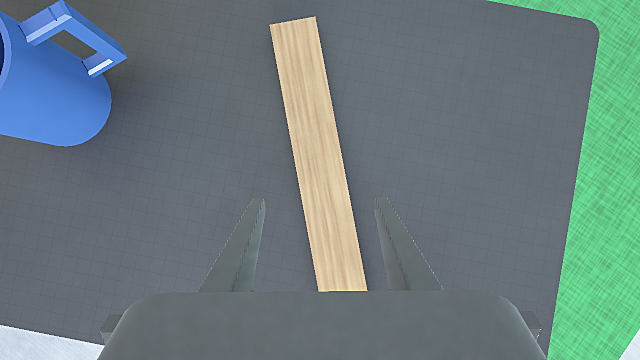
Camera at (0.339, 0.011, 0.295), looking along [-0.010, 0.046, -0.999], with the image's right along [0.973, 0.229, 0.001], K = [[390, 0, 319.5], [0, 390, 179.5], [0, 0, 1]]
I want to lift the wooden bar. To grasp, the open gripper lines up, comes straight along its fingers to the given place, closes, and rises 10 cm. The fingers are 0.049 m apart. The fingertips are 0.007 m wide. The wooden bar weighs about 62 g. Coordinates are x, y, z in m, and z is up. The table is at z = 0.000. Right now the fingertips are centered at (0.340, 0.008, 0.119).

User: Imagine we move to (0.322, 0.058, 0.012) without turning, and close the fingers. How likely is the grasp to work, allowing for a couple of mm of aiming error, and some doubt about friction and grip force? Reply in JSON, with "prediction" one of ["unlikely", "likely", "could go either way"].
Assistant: {"prediction": "could go either way"}

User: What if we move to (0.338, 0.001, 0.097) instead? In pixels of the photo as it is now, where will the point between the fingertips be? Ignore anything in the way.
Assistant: (313, 216)

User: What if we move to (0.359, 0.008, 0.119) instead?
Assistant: (361, 216)

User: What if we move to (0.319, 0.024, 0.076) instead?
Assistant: (290, 167)

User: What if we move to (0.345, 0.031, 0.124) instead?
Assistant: (343, 156)
